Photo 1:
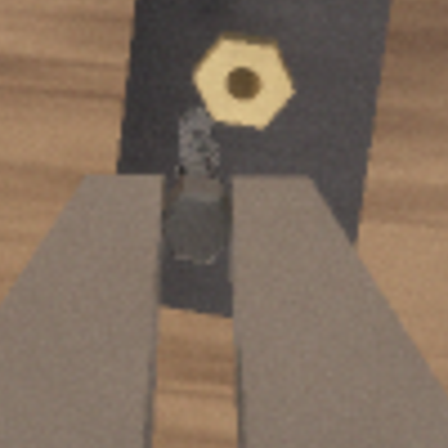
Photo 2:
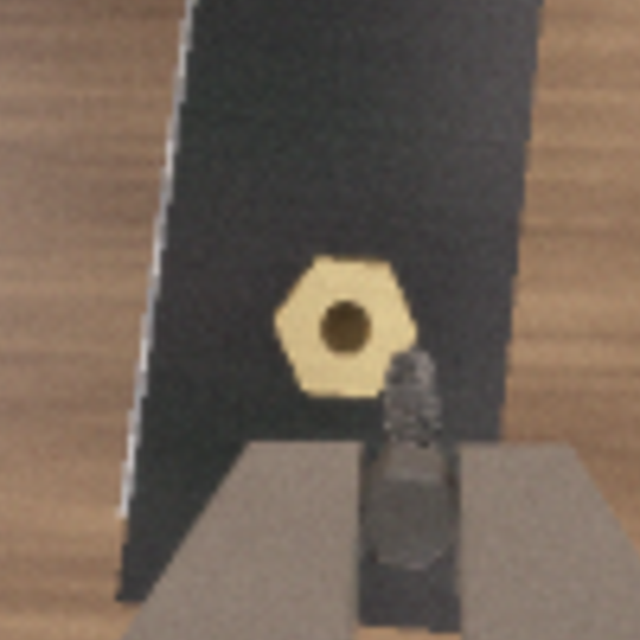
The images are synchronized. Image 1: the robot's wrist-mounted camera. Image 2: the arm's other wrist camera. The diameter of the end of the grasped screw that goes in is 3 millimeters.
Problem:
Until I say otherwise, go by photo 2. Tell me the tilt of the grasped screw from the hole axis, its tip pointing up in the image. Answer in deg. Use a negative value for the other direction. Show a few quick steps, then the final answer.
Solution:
Tip at (410, 372)
10 mm back along its center line: (409, 453)
If it were straight, that would be at (425, 419)
The difference has a component of 34.8 px down in the image
At about 20.4 px/mm, that's 34.8 / 20.4 = 1.7 mm
Its rear end leans asin(1.7 / 10) = 10° that way, so its tip points up in the image
=> 10
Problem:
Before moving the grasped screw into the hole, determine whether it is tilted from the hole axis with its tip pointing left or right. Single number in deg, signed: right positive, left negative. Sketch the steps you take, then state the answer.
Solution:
Tip at (410, 372)
10 mm back along its center line: (409, 453)
If it were straight, that would be at (425, 419)
The difference has a component of 15.4 px left
At about 18.96 px/mm, that's 15.4 / 18.96 = 0.8 mm
Its rear end leans asin(0.8 / 10) = 5° that way, so its tip points right
=> 5
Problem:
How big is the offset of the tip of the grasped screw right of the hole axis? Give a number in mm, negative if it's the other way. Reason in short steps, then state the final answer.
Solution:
Tip at (410, 372), hole at (346, 328)
Gap along the axis ≈ 7.6 mm
Pushed straight in, it lands at (400, 341)
Its miss has a component of 54.9 px right
Scale that way ≈ 16.21 px/mm
Offset = 54.9 / 16.21 = 3.4 mm
=> 3.4
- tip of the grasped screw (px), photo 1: (197, 124)
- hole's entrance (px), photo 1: (243, 84)
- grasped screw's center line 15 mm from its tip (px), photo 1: (196, 214)
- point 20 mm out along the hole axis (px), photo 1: (229, 237)
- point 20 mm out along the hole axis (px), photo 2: (363, 416)
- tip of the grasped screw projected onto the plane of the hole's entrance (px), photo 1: (205, 73)
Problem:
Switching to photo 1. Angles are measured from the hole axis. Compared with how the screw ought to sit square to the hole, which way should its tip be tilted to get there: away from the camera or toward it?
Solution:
Toward it
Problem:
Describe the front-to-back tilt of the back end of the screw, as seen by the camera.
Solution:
Leaning toward the camera
